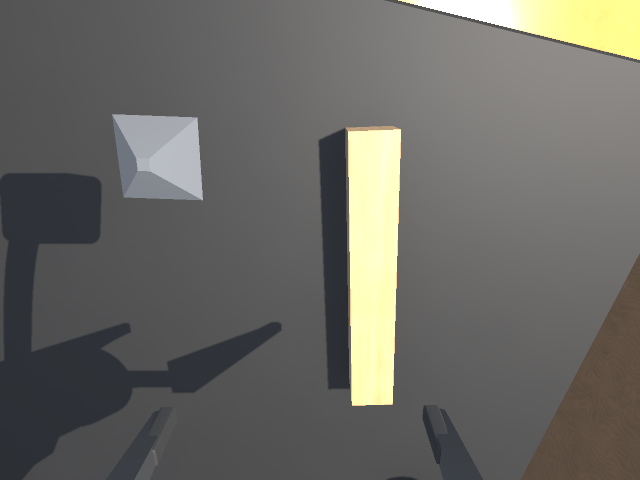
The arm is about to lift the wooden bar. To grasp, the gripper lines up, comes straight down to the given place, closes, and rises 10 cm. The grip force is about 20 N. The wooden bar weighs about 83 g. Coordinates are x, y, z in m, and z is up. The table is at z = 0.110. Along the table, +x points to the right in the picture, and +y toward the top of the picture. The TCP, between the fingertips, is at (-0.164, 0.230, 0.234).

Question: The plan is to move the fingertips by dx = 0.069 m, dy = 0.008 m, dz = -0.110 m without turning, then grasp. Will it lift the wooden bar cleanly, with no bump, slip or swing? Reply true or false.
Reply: true

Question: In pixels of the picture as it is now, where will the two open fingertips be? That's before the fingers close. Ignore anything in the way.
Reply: (344, 273) and (491, 271)

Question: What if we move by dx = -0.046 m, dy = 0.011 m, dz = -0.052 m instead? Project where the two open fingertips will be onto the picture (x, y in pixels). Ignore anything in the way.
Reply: (118, 316) and (305, 314)

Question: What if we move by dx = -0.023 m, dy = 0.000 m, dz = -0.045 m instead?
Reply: (161, 344) and (352, 342)

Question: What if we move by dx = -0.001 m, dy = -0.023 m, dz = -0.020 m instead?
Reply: (196, 420) and (404, 419)

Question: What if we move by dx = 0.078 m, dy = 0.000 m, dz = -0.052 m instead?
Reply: (368, 335) and (554, 334)
